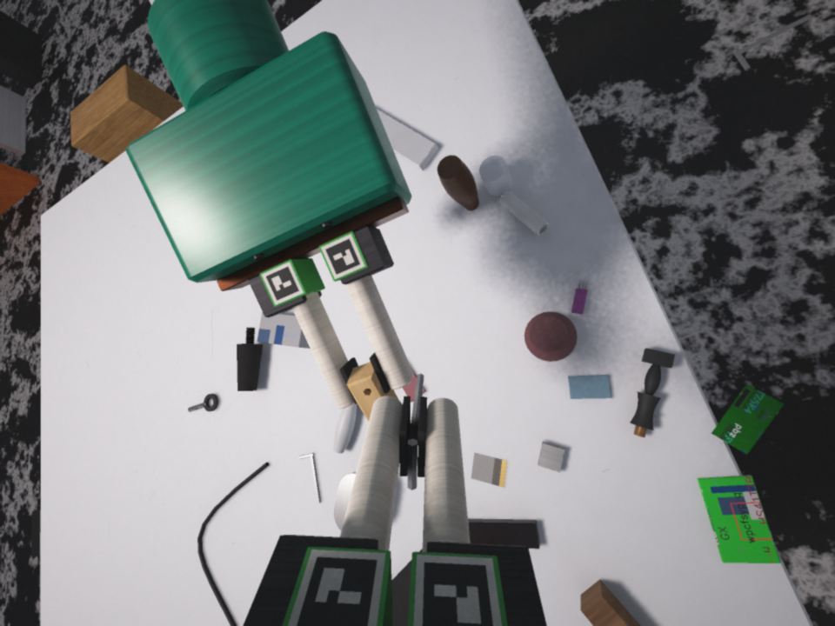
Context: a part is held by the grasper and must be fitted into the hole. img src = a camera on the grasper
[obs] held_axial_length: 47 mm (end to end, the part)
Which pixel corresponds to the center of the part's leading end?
(420, 376)

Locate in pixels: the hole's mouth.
(367, 392)

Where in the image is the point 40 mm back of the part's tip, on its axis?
(413, 435)

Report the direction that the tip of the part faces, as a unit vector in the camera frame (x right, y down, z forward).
[0.06, -0.33, 0.94]

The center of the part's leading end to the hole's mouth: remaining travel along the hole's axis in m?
0.0051 m

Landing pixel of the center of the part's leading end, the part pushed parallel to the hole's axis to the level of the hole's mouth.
(421, 370)

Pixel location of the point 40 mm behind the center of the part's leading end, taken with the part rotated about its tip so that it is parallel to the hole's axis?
(416, 440)

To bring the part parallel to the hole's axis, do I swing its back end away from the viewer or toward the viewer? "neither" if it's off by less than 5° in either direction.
neither

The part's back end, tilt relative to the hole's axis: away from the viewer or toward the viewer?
Toward

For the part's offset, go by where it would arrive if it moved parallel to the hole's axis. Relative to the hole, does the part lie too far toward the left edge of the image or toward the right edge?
It lies too far toward the right edge.

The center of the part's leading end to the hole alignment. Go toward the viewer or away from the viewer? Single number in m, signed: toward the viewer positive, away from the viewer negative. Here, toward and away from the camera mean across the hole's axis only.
-0.0164

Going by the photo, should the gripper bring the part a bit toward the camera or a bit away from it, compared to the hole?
A bit away from the camera, 16.4 mm.

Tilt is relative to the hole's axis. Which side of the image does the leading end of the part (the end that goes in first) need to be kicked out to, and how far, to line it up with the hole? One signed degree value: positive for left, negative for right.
2°

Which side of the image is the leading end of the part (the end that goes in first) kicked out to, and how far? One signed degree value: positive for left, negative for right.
-2°
